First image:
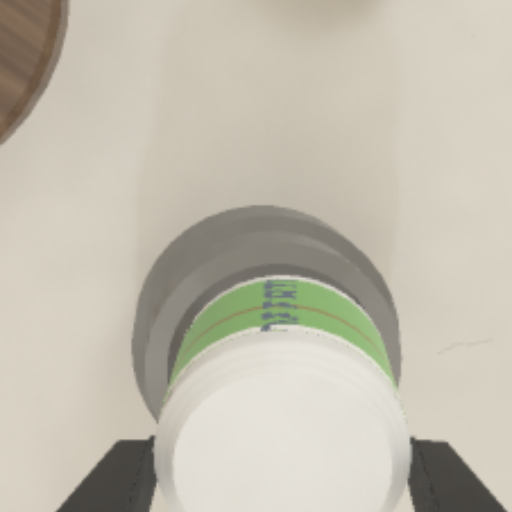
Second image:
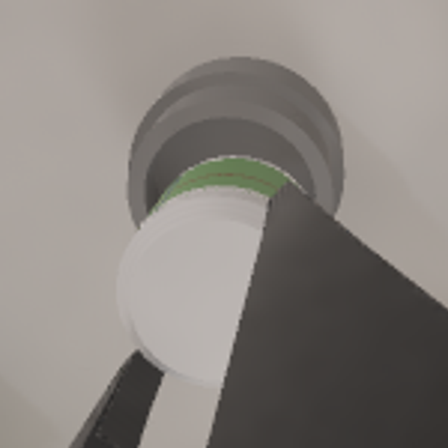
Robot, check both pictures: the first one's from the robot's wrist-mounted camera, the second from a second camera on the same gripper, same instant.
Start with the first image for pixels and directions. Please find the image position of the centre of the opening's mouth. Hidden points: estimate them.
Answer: (275,369)
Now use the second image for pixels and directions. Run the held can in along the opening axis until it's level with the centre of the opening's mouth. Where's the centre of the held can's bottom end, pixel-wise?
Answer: (243,208)
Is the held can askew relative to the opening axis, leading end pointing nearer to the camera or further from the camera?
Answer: further
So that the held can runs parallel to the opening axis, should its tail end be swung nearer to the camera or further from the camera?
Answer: further
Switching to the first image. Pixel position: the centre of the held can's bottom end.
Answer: (282,369)
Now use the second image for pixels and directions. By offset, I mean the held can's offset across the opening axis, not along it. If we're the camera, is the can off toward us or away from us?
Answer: away from us
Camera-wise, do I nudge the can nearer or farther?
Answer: nearer
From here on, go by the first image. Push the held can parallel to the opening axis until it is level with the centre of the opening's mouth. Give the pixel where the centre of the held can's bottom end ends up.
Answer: (274,349)
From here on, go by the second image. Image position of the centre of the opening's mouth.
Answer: (230,198)
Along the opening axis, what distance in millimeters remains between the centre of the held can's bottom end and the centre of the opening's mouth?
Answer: 8 mm
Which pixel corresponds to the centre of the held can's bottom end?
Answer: (237,231)
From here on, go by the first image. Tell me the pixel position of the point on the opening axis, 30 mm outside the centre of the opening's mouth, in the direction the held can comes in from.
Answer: (313,473)
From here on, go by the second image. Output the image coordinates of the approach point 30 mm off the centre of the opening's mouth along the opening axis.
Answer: (196,310)
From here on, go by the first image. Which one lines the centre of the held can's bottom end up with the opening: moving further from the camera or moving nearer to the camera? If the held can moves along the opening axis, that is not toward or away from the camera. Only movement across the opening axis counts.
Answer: further
